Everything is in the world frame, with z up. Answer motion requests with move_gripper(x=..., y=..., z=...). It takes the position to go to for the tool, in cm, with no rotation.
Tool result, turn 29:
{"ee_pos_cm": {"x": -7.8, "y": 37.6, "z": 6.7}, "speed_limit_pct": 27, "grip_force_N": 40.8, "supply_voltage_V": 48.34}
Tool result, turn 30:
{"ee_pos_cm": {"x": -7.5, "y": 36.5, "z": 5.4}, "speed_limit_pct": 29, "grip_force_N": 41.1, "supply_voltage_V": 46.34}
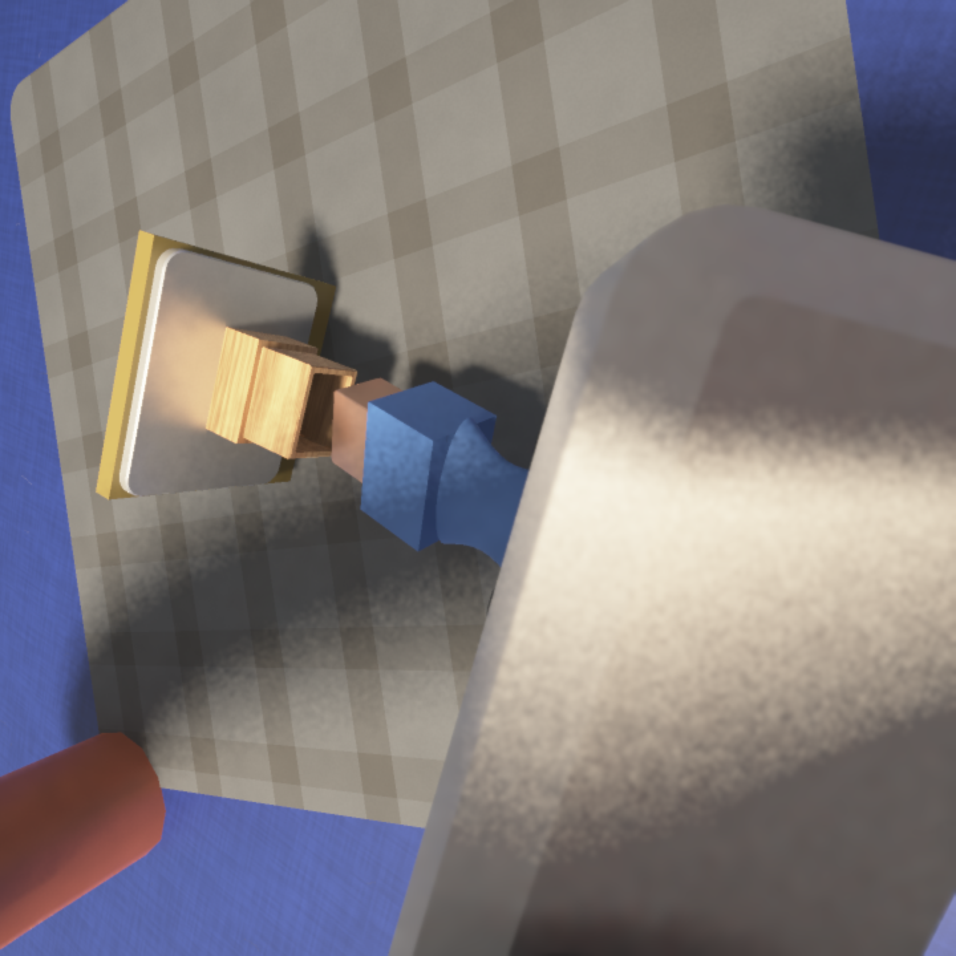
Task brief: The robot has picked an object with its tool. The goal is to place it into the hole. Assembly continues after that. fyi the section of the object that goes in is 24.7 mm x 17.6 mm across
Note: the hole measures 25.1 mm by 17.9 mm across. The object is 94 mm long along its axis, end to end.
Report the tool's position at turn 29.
{"x": -7.8, "y": 37.6, "z": 6.7}
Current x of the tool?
-7.5 cm
